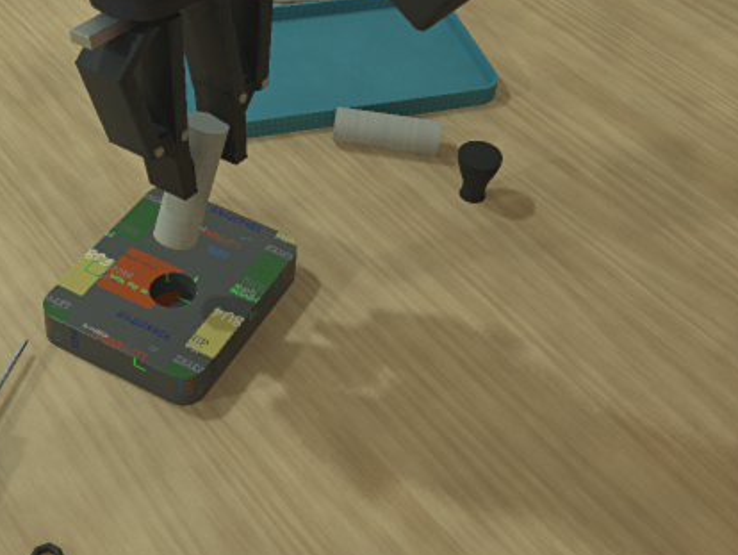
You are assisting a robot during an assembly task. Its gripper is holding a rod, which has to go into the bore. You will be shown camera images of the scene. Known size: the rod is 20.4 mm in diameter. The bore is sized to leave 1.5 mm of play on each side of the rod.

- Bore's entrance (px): (173, 289)
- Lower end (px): (174, 237)
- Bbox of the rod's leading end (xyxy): [153, 225, 196, 249]
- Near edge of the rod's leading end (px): (176, 249)
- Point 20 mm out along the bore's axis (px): (172, 260)
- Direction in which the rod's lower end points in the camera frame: [-0.28, 0.86, 0.42]
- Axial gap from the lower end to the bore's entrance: 36.4 mm
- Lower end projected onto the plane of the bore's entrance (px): (175, 291)
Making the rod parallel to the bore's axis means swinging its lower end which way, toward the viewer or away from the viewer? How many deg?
13 degrees away
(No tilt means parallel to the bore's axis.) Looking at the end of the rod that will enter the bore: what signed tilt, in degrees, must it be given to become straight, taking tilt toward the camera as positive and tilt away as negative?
-13°
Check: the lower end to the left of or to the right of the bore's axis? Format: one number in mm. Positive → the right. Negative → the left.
1.0
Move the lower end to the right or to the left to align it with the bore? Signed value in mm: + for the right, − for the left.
-1.0
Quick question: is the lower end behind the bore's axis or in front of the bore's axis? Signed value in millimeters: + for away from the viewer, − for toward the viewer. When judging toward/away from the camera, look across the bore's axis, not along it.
-1.0
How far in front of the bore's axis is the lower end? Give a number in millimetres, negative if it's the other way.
1.0
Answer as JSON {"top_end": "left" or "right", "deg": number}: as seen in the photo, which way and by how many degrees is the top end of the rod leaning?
{"top_end": "right", "deg": 14}
